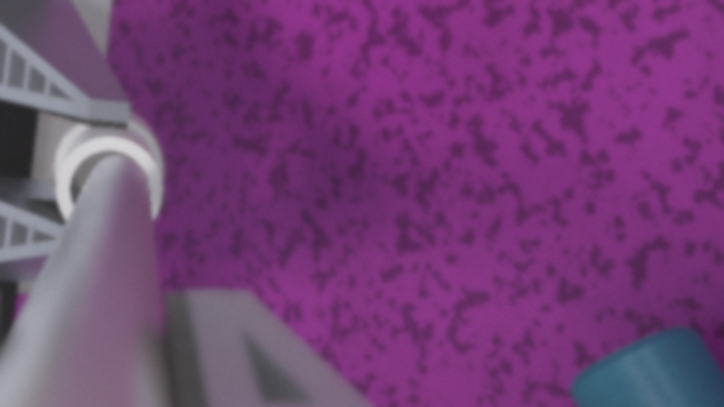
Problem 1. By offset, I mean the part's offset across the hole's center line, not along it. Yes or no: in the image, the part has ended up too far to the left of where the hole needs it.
No
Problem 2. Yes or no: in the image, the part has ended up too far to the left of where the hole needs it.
No
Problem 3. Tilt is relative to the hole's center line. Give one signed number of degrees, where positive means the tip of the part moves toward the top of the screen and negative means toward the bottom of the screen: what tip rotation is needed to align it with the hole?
2.1
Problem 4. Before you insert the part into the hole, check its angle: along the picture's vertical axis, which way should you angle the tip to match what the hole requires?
Up
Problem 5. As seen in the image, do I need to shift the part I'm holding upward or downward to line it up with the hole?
downward
